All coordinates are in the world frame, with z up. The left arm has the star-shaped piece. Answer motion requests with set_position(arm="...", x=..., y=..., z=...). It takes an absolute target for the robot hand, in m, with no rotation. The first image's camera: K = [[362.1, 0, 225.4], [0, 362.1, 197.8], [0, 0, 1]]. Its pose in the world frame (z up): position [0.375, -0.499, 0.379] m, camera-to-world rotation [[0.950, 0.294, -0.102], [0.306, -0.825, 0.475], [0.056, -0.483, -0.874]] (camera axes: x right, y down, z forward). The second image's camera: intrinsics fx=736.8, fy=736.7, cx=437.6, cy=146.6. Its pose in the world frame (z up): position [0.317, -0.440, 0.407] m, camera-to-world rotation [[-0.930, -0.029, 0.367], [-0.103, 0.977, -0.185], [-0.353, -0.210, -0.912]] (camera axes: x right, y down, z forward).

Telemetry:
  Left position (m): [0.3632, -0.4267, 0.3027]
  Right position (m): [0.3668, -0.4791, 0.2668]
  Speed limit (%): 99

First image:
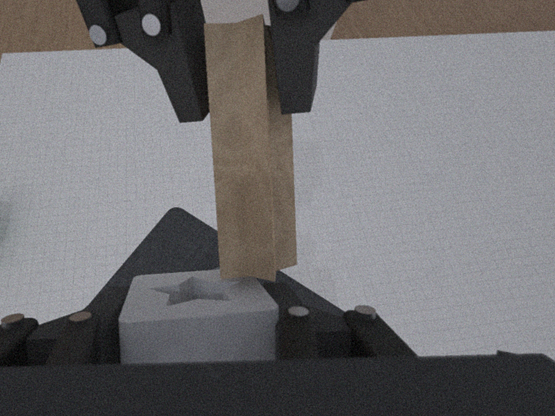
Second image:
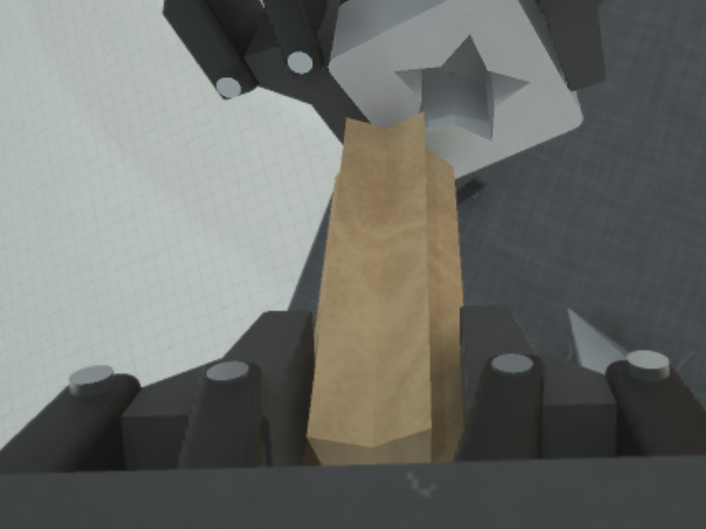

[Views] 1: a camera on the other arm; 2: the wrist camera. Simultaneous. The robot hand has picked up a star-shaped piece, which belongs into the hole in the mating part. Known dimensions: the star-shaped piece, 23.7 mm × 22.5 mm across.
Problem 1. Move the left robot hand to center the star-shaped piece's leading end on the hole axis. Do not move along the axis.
set_position(arm="left", x=0.3483, y=-0.4357, z=0.3070)
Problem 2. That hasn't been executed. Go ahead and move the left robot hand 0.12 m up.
set_position(arm="left", x=0.3632, y=-0.4267, z=0.4227)
